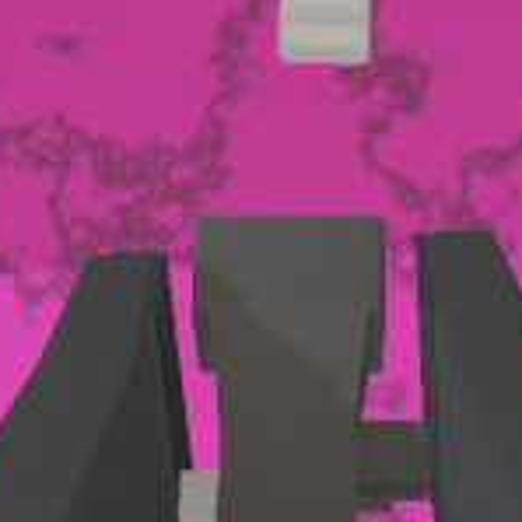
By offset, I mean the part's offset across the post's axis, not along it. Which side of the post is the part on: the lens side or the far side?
the far side
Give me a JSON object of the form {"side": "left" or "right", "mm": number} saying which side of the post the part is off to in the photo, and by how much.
{"side": "left", "mm": 3.1}
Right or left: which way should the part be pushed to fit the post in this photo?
It should be pushed to the right.
